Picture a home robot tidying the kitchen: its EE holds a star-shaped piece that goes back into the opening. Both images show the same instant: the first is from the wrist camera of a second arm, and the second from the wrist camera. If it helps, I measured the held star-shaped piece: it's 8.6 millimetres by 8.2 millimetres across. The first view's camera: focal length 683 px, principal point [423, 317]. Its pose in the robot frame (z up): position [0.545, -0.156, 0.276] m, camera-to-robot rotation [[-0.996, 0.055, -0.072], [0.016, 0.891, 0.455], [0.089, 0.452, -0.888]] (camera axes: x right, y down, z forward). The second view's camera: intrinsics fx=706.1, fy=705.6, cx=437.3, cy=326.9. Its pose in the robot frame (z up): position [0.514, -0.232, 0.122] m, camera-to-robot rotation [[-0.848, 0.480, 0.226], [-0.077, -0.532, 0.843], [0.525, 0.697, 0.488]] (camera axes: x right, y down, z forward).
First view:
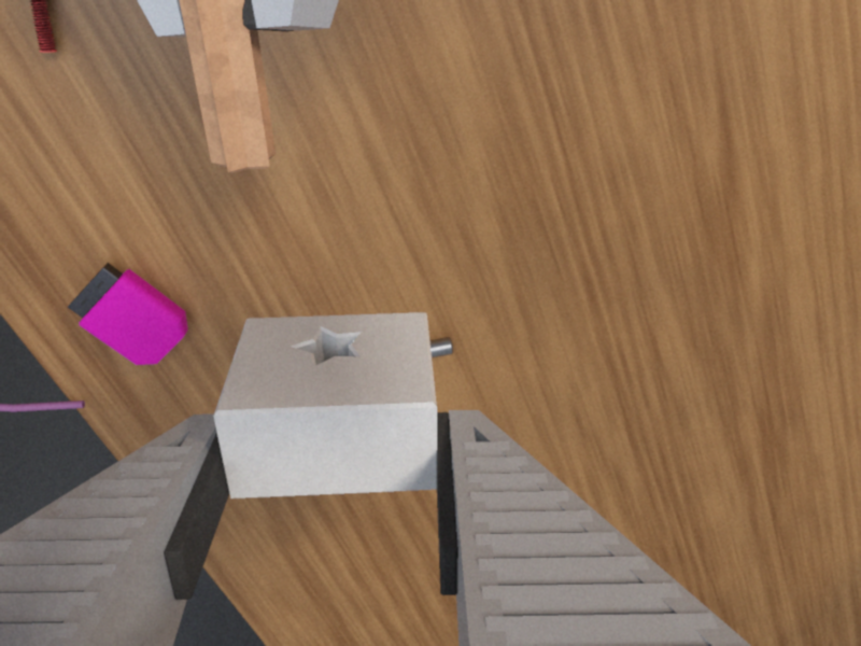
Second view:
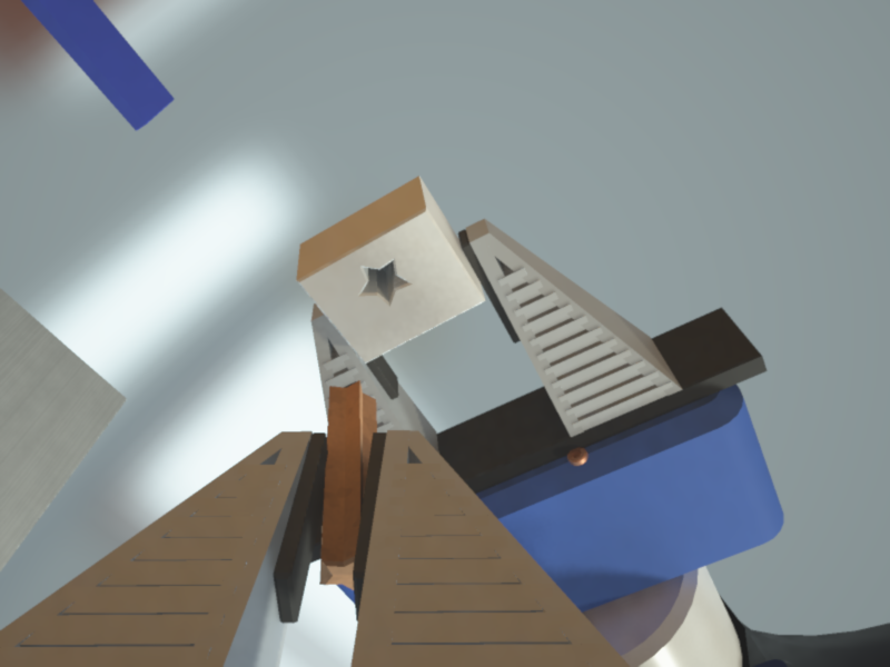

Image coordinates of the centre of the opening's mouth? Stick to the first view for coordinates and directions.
[329, 345]
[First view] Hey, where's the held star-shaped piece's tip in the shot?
[245, 164]
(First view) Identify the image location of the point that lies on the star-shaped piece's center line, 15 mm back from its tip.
[225, 45]
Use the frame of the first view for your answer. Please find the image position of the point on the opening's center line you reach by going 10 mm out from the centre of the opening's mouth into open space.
[324, 289]
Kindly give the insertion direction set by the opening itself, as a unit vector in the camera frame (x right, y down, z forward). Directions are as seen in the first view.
[0.01, 0.86, 0.51]
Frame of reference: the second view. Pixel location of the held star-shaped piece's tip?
[350, 396]
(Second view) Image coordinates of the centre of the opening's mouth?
[383, 282]
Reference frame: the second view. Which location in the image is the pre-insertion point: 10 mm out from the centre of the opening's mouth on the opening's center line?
[385, 309]
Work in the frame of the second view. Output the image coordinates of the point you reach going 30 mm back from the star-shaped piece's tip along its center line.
[348, 538]
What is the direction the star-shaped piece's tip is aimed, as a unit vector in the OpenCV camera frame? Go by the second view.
[-0.09, -0.59, 0.80]
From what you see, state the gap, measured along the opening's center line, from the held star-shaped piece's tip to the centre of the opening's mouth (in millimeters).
30 mm
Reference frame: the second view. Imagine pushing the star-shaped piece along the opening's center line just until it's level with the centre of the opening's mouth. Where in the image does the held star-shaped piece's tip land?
[349, 304]
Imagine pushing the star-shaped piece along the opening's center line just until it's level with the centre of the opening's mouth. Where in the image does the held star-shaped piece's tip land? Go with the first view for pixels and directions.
[272, 349]
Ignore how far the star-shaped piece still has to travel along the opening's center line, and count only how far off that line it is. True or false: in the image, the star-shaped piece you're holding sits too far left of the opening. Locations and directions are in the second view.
True
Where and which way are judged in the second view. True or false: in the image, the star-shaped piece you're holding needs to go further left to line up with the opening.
False
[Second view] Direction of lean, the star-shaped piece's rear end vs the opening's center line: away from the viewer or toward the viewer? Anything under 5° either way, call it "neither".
neither
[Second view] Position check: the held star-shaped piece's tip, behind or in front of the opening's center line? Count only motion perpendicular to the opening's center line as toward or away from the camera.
behind
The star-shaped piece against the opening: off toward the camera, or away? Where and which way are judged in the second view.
away
